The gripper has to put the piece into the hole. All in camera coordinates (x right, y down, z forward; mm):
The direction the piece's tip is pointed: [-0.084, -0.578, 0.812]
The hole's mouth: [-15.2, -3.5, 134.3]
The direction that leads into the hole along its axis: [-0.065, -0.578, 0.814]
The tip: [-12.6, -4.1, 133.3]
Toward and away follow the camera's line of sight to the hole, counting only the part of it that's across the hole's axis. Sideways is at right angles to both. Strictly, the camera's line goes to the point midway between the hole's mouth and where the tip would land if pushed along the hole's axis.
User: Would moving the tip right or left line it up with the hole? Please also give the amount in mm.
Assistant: 2 mm left
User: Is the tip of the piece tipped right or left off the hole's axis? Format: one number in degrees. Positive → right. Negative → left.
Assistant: -1
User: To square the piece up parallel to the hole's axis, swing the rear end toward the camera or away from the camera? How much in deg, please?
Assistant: 0°
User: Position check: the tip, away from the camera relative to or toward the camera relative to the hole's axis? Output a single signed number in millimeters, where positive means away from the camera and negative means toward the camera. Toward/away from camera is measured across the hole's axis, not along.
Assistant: -1
